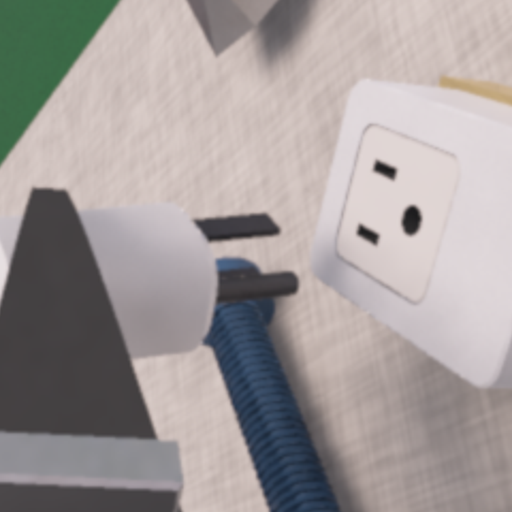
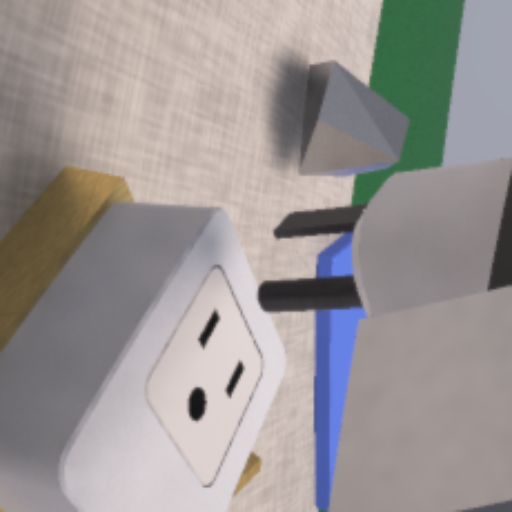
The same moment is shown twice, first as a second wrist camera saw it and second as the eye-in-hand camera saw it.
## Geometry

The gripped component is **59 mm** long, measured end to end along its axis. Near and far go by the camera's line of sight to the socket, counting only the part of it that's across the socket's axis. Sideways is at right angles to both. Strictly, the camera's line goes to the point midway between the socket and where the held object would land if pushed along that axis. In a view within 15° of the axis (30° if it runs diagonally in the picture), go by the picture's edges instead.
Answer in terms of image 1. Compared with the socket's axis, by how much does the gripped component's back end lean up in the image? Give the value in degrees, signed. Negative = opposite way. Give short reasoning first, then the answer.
Tip at [280, 265]
30 mm back along its center line: [134, 281]
If it were straight, that would be at [137, 258]
The difference has a component of 23.4 px down in the image
At about 5.43 px/mm, that's 23.4 / 5.43 = 4.3 mm
Its back end leans asin(4.3 / 30) = 8° that way, so its tip points up in the image
So: -8
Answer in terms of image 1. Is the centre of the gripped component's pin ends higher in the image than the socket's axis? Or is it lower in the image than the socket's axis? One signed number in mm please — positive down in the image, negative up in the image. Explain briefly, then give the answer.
Tip at [280, 265], socket at [392, 210]
Gap along the axis ≈ 14.3 mm
Pushed straight in, it lands at [343, 268]
Its miss has a component of 60.6 px down in the image
Scale that way ≈ 5.27 px/mm
Offset = 60.6 / 5.27 = 11.5 mm
So: 11.5
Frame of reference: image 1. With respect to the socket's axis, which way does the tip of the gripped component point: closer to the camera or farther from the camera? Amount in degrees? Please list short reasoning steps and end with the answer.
If it were straight, the gripped component would be seen about 58° from end-on
It's seen about 62° from end-on
Its back end leans 62 - 58 = 4° farther from the camera, so its tip points closer to the camera
So: 4° closer
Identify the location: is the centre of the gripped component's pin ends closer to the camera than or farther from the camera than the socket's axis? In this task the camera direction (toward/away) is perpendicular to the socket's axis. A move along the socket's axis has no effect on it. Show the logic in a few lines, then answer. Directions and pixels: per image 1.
Image 1: tip at [280, 265], socket at [392, 210]
Image 2: tip at [280, 277], socket at [210, 377]
Let g be the gap along the axis, d the offset away from image 1's camera, and s the offset downward in image 1
s ≈ 11.5 mm
In image 1 it looks 19.4 mm out along the axis: 0.8 g + 0.6 d - 0.02 s = 19.4
In image 2 it looks -16.8 mm across the axis (down is positive): -0.94 d - 0.34 s = -16.8
Solving: g = 14.3 mm, d = 13.7 mm
So: farther
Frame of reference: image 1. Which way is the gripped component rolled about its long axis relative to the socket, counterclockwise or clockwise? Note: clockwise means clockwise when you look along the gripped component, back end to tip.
clockwise
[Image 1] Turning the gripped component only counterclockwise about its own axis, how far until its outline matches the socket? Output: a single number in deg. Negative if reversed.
13
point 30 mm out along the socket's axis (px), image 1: [248, 200]
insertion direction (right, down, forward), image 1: [0.95, 0.04, 0.32]
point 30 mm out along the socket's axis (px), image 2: [382, 397]
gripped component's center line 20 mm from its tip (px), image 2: [397, 268]
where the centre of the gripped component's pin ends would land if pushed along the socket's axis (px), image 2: [202, 270]
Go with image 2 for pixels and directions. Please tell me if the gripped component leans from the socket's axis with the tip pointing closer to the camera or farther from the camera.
farther
